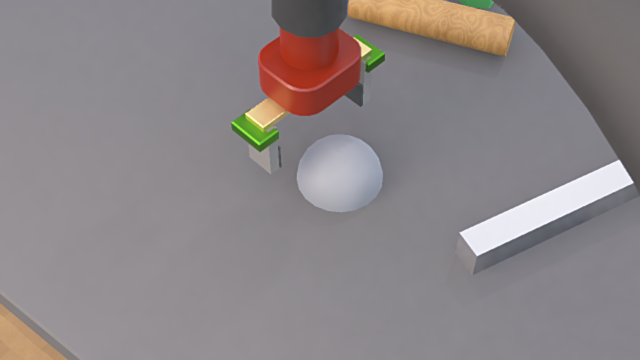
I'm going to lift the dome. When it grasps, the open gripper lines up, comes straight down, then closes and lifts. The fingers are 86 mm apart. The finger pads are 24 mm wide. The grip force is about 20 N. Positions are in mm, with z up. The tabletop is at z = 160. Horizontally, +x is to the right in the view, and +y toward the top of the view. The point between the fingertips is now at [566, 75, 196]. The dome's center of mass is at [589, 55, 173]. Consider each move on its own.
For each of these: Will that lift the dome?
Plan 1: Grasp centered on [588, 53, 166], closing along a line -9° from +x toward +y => Yes
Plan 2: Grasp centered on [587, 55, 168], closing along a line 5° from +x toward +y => Yes
